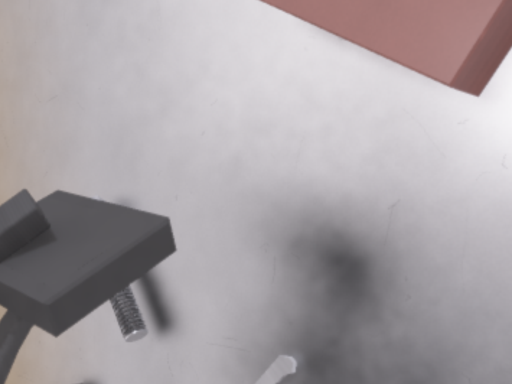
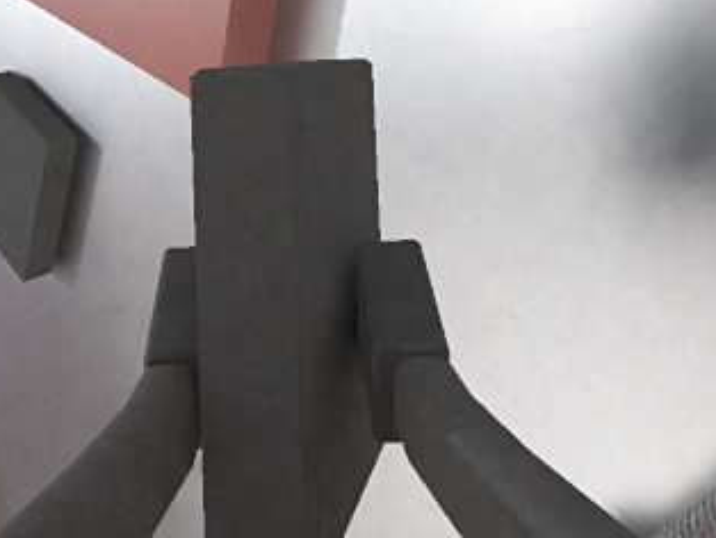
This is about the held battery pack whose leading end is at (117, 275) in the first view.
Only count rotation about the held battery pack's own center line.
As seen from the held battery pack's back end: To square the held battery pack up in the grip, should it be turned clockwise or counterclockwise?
Clockwise

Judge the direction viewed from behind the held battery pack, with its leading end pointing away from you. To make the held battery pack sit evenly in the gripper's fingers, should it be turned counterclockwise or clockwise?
Clockwise
